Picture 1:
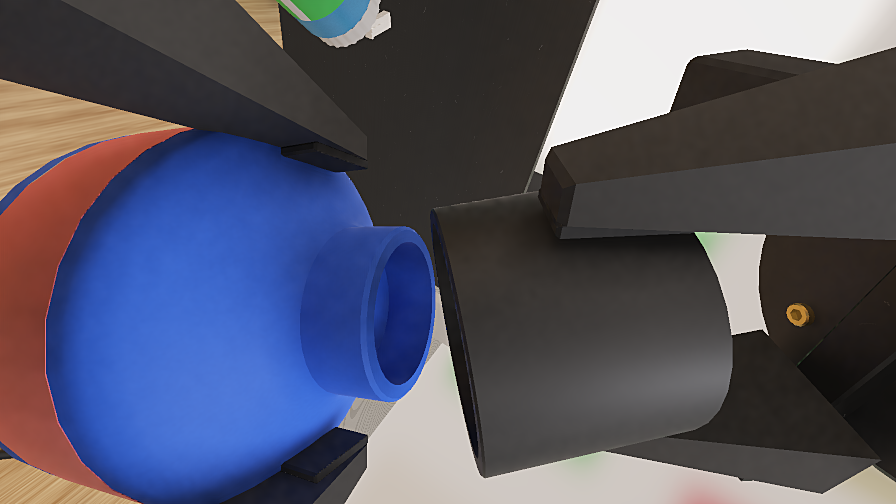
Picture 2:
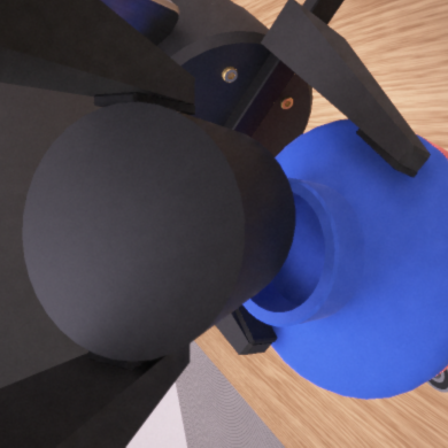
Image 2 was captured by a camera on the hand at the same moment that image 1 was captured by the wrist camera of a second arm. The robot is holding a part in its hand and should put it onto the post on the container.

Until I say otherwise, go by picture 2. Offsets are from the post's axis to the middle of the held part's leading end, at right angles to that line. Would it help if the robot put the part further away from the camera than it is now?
No
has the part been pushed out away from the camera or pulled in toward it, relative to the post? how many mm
pushed out away from the camera, 9 mm
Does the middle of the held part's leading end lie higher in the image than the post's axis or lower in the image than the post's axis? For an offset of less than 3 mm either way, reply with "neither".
higher
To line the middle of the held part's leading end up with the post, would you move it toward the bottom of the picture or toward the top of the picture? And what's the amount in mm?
7 mm down
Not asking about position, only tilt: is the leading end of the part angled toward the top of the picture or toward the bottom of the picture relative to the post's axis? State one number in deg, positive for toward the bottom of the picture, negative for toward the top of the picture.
-7.0
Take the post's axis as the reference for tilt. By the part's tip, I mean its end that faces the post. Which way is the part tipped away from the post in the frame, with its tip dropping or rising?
rising
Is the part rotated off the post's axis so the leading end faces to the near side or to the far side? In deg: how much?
23.6° to the far side
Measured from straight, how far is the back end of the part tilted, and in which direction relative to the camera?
23.6°, toward the camera
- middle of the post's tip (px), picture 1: (408, 311)
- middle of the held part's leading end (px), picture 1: (451, 333)
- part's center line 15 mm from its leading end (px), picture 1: (542, 315)
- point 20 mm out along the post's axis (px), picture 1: (509, 317)
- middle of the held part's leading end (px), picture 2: (210, 215)
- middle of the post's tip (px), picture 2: (275, 249)
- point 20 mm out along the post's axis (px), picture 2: (207, 249)
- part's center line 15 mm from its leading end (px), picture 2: (174, 221)
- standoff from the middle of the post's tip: 12 mm
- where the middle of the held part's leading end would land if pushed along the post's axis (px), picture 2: (249, 218)
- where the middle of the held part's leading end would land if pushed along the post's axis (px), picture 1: (381, 327)
